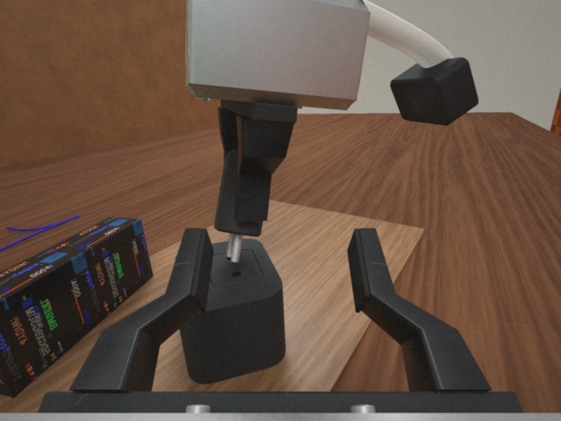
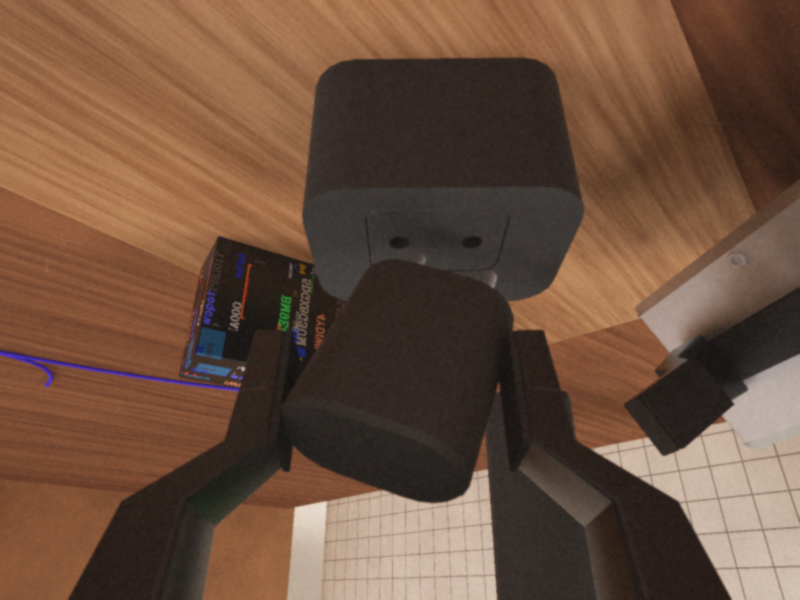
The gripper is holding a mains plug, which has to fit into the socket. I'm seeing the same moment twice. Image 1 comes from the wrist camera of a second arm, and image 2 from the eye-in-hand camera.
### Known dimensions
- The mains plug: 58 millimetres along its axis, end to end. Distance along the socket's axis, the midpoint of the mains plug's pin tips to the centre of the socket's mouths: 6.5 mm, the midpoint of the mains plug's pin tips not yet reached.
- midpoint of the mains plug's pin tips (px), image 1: (231, 259)
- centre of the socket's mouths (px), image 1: (233, 265)
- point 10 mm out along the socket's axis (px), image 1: (232, 250)
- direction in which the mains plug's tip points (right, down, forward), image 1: [-0.15, 0.99, -0.05]
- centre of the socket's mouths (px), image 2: (435, 242)
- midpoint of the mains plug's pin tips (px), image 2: (452, 265)
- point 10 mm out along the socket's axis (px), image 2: (436, 275)
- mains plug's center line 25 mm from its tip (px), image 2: (423, 332)
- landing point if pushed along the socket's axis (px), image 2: (451, 245)
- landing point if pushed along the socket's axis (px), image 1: (233, 269)
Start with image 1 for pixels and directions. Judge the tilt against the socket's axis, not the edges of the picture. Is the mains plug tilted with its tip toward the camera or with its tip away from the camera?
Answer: It's tilted 22° with its tip toward the camera.
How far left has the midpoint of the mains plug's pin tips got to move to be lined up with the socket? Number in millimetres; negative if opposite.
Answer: -1
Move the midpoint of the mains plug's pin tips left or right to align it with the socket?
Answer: right
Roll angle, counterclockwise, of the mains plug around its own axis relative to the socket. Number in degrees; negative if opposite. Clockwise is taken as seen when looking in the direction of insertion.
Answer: -1
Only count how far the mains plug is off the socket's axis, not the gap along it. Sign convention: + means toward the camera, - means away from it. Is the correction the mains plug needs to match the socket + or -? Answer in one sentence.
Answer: The correction is -.
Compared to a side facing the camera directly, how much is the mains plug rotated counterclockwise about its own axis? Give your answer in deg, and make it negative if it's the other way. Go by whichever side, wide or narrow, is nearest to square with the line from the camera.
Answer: 10
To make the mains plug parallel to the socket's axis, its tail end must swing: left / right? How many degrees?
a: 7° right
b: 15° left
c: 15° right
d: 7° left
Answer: b
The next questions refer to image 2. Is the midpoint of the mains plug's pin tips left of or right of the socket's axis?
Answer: right
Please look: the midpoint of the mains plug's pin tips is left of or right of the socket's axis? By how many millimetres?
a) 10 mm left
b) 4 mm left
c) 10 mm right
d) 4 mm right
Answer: d
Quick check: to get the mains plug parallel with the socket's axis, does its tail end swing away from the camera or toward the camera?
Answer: away
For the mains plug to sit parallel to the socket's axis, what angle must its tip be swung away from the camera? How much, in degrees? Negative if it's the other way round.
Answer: -20
